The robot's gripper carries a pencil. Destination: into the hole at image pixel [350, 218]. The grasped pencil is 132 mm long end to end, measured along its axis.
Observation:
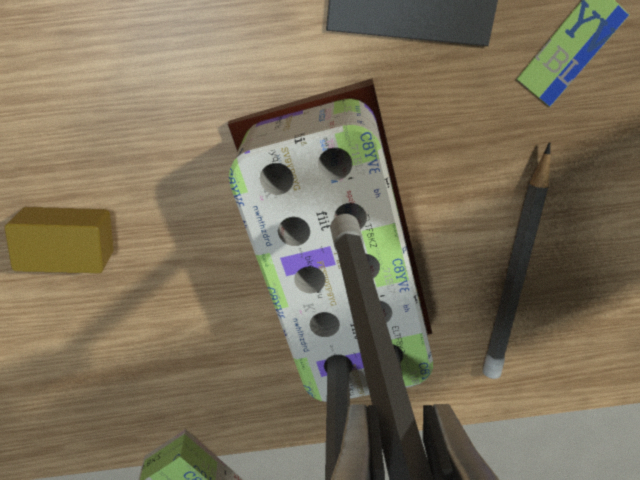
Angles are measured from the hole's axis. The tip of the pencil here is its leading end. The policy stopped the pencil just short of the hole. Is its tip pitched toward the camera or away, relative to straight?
Its tip is pitched toward the camera.
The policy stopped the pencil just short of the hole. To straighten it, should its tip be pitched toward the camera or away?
Its tip should be pitched away from the camera.
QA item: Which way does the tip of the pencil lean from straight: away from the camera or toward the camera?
The tip leans 6° toward the camera.
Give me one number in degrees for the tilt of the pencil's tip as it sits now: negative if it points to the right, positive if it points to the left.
+7°
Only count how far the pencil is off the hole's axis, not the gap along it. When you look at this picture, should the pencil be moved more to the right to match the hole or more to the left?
right
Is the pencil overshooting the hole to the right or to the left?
left
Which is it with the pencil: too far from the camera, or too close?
Too close to the camera, 8.4 mm.
